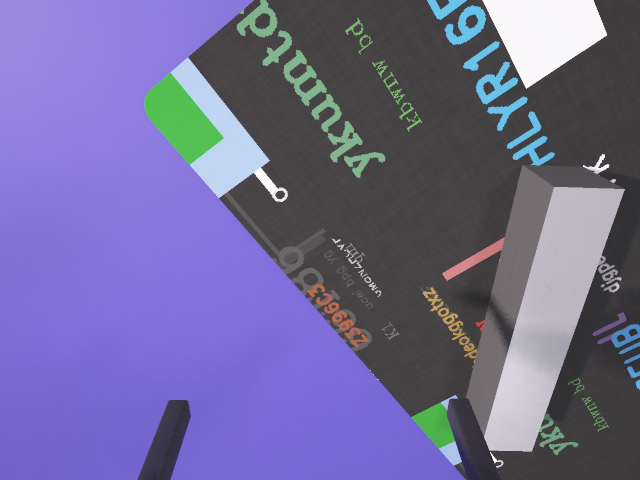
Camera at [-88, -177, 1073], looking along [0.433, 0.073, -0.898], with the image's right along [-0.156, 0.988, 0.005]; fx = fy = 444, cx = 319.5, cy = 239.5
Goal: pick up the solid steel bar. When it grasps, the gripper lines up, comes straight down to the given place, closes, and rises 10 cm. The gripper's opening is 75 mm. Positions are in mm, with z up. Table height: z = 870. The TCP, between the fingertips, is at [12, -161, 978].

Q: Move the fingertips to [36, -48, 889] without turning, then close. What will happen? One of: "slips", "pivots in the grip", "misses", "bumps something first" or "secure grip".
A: secure grip

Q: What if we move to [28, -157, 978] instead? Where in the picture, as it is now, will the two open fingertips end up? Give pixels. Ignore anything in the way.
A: [201, 446] and [444, 445]

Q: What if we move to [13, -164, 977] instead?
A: [180, 408] and [436, 407]

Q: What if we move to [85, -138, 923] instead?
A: [263, 434] and [420, 433]

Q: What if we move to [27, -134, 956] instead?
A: [280, 399] and [492, 398]

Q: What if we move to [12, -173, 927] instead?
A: [192, 304] and [384, 303]

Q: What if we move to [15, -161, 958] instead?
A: [203, 368] and [427, 367]

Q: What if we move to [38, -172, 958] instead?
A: [171, 414] and [382, 413]
